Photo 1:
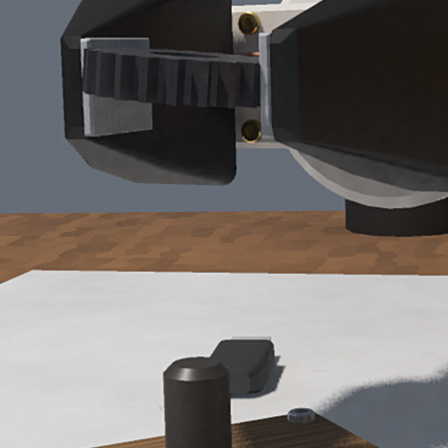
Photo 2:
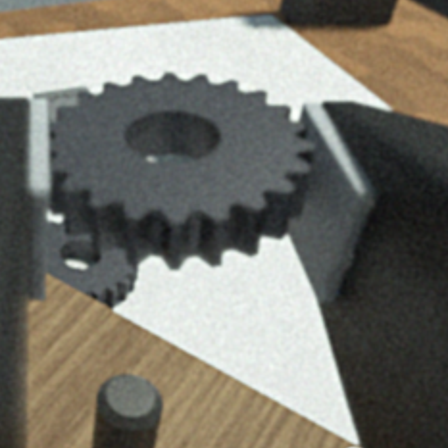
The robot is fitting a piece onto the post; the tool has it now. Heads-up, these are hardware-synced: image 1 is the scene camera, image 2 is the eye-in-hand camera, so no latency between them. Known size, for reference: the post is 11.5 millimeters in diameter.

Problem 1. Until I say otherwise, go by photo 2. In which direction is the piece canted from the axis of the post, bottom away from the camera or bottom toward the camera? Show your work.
Bottom at (170, 180)
10 mm back along its center line: (173, 115)
If it were straight, that would be at (181, 114)
The difference has a component of 1.3 px toward the camera
At about 4.18 px/mm, that's 1.3 / 4.18 = 0.3 mm
Its upper end leans asin(0.3 / 10) = 2° that way, so its bottom points away from the camera
Answer: Away
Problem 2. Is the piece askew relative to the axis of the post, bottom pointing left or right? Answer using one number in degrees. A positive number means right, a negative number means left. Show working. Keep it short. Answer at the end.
Bottom at (170, 180)
10 mm back along its center line: (173, 115)
If it were straight, that would be at (181, 114)
The difference has a component of 8.1 px left
At about 8.38 px/mm, that's 8.1 / 8.38 = 1.0 mm
Its upper end leans asin(1.0 / 10) = 6° that way, so its bottom points right
Answer: +6
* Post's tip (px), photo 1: (196, 362)
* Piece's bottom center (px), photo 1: (182, 97)
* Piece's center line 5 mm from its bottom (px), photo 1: (184, 67)
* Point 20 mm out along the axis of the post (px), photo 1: (192, 246)
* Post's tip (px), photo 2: (130, 395)
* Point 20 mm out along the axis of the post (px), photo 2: (143, 314)
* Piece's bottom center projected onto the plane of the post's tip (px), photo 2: (135, 395)
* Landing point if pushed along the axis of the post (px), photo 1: (191, 362)
